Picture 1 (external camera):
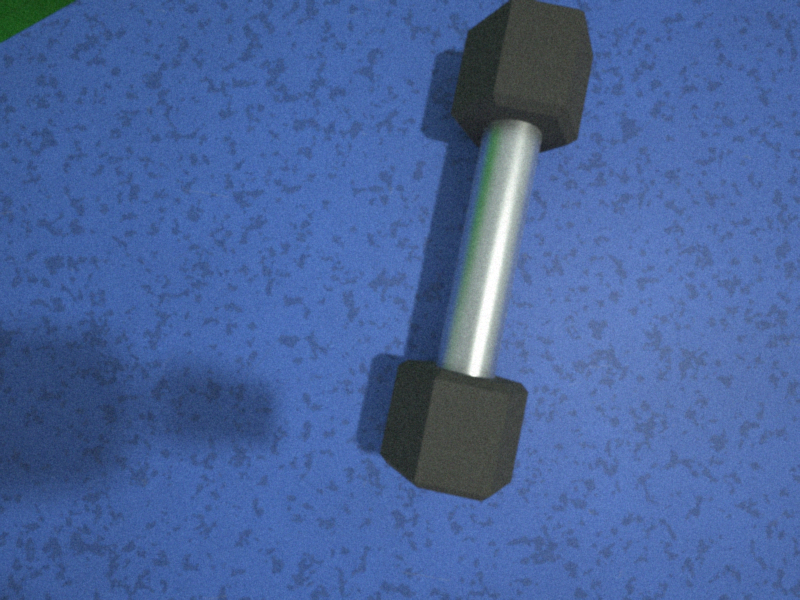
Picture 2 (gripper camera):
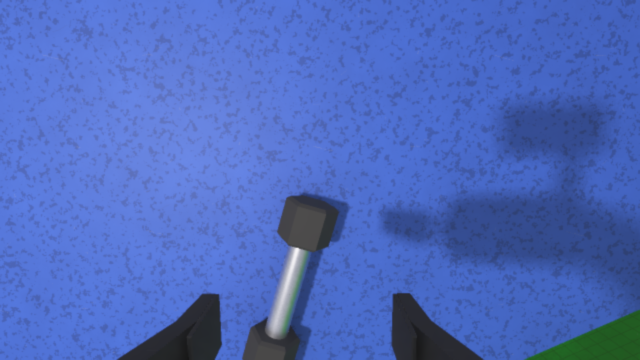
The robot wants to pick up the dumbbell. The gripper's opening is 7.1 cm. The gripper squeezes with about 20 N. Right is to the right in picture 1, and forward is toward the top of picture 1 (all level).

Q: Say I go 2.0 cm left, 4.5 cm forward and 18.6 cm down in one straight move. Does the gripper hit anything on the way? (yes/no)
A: yes
